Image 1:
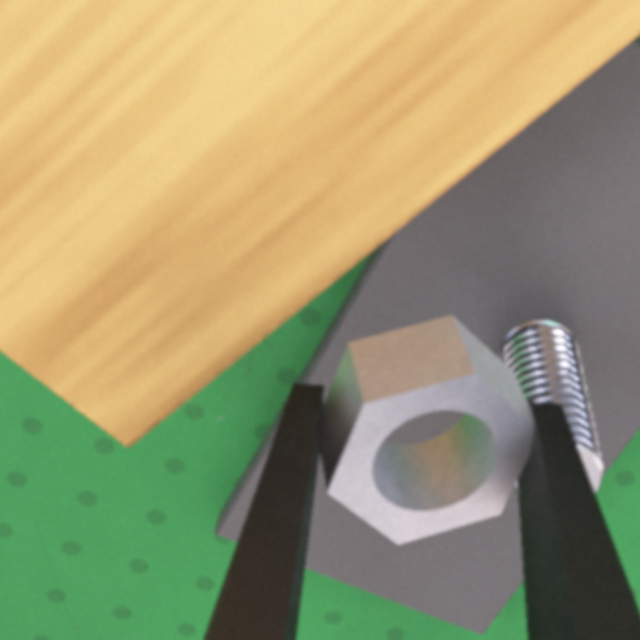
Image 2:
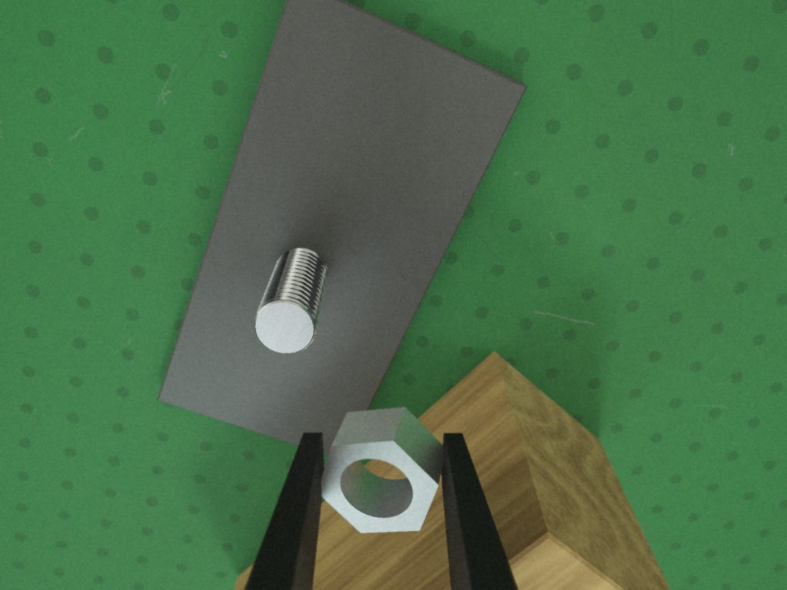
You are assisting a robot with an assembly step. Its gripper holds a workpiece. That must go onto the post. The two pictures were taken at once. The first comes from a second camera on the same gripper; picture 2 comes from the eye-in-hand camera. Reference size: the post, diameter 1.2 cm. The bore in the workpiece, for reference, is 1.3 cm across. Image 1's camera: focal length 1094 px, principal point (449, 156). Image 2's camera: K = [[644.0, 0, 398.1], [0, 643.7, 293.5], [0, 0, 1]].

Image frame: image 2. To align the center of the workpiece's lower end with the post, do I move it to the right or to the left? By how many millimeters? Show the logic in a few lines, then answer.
Leading end at (388, 451), post at (284, 328)
Gap along the axis ≈ 11.5 mm
Pushed straight on, it lands at (388, 415)
Its miss has a component of 114.1 px to the right
Scale that way ≈ 5.12 px/mm
Offset = 114.1 / 5.12 = 22.3 mm
Answer: 22.3 mm left
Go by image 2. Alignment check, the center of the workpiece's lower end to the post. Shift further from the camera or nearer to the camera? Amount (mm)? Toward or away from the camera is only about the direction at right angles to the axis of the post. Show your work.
Image 2: leading end at (388, 451), post at (284, 328)
Image 1: leading end at (414, 397), post at (557, 478)
Let g be the gap along the axis, d the offset away from image 2's camera, and s the offset to the right in image 2
s ≈ 22.3 mm
In image 2 it looks 16.7 mm out along the axis: 0.49 g + 0.85 d - 0.16 s = 16.7
In image 1 it looks -10.4 mm out along the axis: 0.67 g - 0.68 d - 0.29 s = -10.4
Solving: g = 11.6 mm, d = 17.2 mm
Answer: 17.2 mm nearer
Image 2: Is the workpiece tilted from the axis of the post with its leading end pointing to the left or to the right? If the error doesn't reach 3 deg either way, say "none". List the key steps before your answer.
Leading end at (388, 451)
10 mm back along its center line: (376, 488)
If it were straight, that would be at (389, 489)
The difference has a component of 12.5 px to the left
At about 5.77 px/mm, that's 12.5 / 5.77 = 2.2 mm
Its tail end leans asin(2.2 / 10) = 13° that way, so its leading end points to the right
Answer: right
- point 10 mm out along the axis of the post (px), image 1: (566, 537)
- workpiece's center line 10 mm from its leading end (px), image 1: (435, 460)
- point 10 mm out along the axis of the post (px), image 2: (276, 355)
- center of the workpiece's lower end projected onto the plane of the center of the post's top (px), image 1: (416, 336)
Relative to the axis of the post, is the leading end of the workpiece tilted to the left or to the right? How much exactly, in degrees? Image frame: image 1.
12 deg left
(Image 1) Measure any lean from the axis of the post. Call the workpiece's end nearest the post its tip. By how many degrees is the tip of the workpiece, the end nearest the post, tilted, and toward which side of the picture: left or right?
12° to the left
